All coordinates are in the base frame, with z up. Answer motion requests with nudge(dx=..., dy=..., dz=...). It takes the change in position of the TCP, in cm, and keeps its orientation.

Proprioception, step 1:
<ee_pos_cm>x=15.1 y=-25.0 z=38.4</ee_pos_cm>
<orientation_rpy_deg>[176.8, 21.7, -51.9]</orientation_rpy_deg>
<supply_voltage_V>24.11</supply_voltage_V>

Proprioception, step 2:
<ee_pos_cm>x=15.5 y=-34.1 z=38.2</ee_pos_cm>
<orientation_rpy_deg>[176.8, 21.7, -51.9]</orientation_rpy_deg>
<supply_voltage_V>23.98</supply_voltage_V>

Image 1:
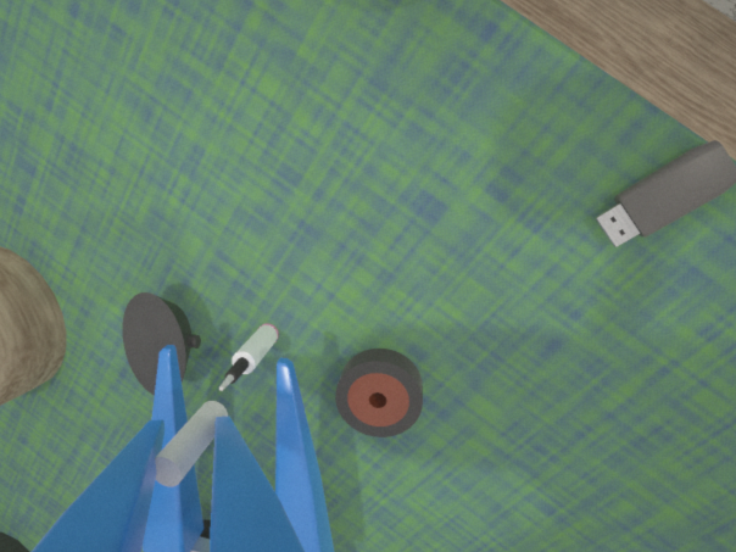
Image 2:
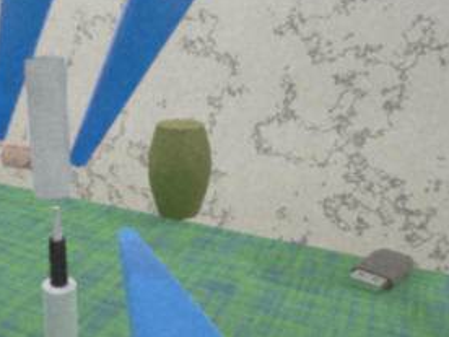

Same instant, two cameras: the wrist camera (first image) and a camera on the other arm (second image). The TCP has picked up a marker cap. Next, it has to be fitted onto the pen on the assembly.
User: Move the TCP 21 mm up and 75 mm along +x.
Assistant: nudge(dx=7.5, dy=0.0, dz=2.1)
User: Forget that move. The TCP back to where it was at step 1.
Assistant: nudge(dx=-0.4, dy=9.1, dz=0.2)
